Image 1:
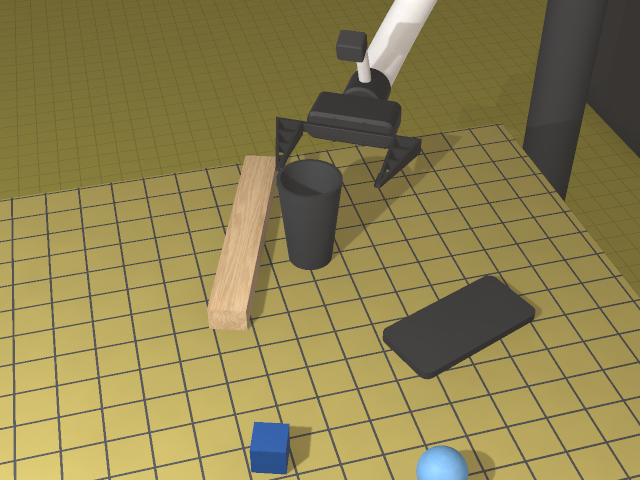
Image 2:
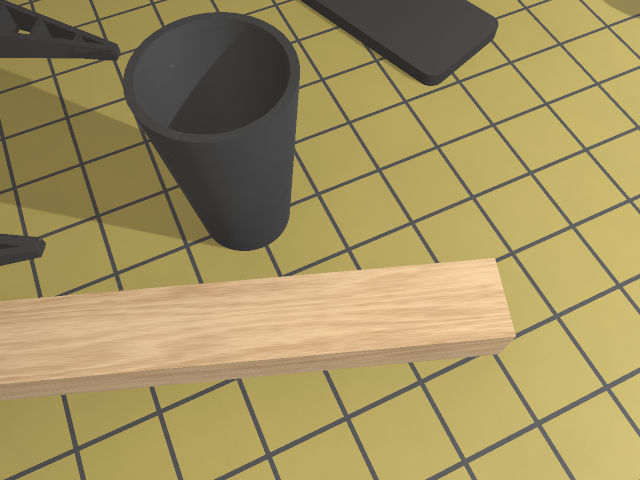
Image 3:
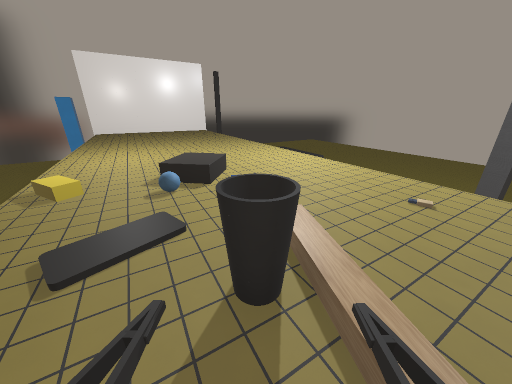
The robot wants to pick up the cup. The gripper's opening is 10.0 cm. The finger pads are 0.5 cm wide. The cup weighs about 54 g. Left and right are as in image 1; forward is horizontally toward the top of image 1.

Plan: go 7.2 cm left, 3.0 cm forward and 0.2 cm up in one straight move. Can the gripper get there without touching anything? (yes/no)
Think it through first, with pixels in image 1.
Path of the gripper's tip: (327, 177) to (258, 159)
Height above the table: 5.2 cm to 5.4 cm
Nothing is in the way.
Answer: yes
